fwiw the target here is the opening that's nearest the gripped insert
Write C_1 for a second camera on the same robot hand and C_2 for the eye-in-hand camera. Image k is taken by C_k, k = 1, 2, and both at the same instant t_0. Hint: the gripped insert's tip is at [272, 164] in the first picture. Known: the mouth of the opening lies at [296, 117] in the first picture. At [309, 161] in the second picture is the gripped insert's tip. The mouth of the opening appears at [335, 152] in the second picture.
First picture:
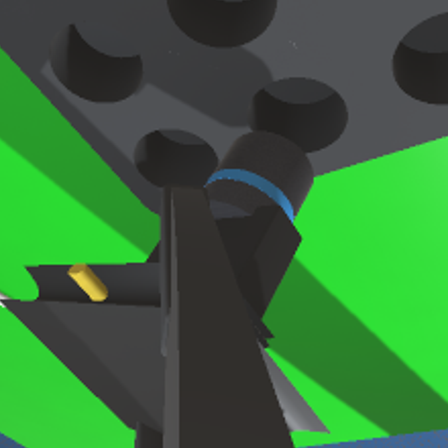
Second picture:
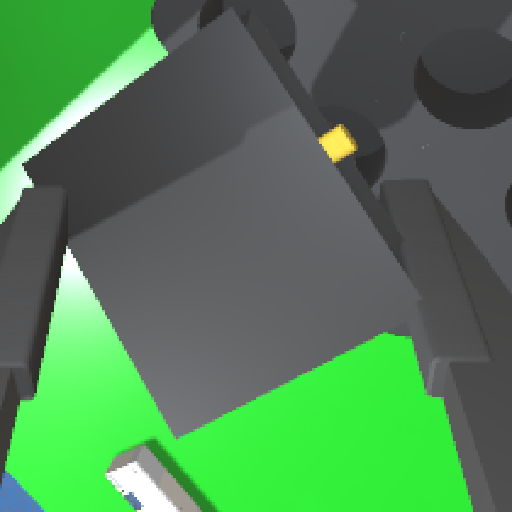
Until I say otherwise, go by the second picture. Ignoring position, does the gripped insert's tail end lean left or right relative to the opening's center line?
Left

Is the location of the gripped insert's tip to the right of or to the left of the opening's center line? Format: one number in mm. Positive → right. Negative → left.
-5.4

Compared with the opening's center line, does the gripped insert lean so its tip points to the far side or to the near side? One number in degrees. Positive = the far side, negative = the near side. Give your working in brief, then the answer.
Tip at [309, 161]
50 mm back along its center line: [241, 204]
If it were straight, that would be at [261, 281]
The difference has a component of 55.0 px to the near side
At about 4.17 px/mm, that's 55.0 / 4.17 = 13.2 mm
Its tail end leans asin(13.2 / 50) = 15° that way, so its tip points to the far side
=> 15

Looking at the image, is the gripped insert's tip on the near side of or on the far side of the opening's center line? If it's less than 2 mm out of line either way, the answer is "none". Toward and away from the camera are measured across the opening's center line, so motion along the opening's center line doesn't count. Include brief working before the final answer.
The second picture: tip at [309, 161], opening at [335, 152]
The first picture: tip at [272, 164], opening at [296, 117]
Let g be the gap along the axis, d the offset away from the second picture's camera, and s the offset to the right in the second picture
s ≈ -5.4 mm
In the second picture it looks 4.4 mm out along the axis: 0.49 g + 0.87 d + 0.02 s = 4.4
In the first picture it looks -5.2 mm across the axis (right is positive): 0.92 d + 0.4 s = -5.2
Solving: g = 15.1 mm, d = -3.3 mm
=> Near side
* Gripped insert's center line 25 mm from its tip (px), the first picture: [232, 231]
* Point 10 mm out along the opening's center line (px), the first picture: [294, 141]
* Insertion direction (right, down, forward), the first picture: [0.21, -0.72, 0.66]
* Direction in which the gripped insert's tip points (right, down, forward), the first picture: [0.50, -0.70, 0.52]
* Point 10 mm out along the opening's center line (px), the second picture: [329, 169]
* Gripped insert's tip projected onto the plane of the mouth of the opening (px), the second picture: [320, 134]
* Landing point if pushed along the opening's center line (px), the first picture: [276, 126]

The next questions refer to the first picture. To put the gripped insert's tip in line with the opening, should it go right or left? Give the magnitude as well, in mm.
5.1 mm right

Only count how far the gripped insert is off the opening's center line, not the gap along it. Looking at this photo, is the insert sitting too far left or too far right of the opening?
It's sitting too far left.

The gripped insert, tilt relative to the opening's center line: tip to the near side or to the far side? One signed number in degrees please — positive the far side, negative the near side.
-4

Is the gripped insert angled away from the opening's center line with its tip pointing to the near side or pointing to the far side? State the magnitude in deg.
4° to the near side
